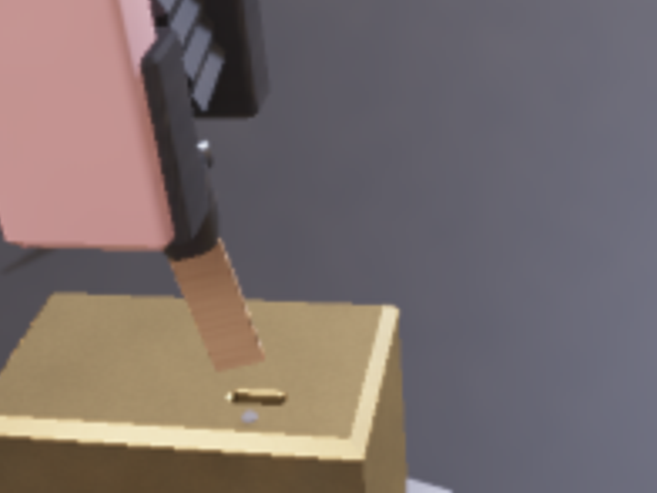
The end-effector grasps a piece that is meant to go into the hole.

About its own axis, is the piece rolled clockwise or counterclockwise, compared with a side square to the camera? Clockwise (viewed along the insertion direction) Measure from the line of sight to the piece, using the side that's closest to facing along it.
clockwise

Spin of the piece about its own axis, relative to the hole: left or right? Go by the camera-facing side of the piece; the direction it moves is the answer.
right

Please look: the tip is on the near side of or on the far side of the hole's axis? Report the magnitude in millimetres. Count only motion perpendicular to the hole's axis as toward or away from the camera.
near side, 4 mm

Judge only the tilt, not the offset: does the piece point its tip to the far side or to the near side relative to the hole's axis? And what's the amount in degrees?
near side, 7°

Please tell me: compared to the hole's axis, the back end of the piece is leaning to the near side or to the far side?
far side

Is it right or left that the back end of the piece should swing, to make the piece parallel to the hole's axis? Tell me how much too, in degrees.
right, 11°
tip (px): [240, 364]
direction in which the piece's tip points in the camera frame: [0.29, 0.79, 0.54]
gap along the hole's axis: 9 mm
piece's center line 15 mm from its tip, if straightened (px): [223, 264]
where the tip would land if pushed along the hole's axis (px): [250, 417]
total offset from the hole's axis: 4 mm
